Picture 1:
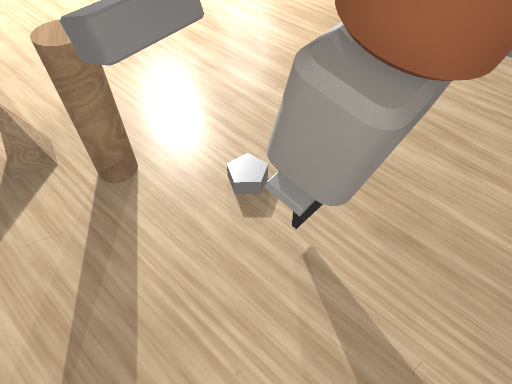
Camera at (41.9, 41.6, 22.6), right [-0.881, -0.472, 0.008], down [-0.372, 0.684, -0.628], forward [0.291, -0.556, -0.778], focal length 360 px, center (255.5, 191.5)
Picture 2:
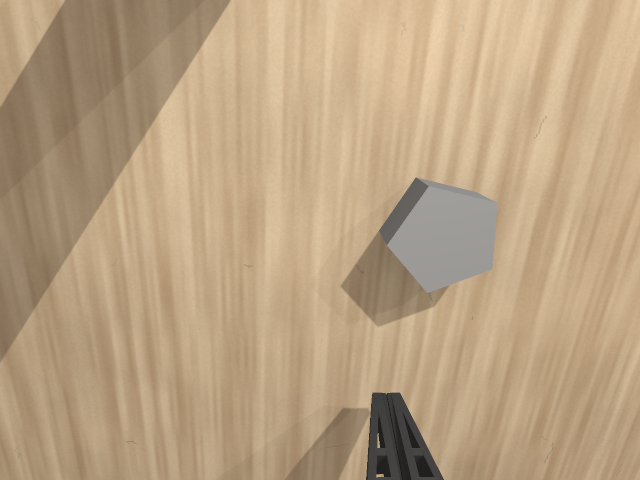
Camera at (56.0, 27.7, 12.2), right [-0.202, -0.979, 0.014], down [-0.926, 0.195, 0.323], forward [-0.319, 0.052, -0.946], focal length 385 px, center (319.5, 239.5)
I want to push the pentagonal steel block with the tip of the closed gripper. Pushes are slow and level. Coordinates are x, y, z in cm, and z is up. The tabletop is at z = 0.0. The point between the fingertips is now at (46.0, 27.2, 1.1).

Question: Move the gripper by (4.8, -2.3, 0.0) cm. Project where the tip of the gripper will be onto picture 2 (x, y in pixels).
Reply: (436, 261)

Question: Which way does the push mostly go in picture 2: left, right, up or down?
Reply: up

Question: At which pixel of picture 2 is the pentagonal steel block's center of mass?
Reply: (438, 233)

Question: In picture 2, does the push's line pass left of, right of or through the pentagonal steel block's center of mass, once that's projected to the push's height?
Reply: Through it

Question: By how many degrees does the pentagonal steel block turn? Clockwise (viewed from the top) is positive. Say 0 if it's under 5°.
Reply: 0
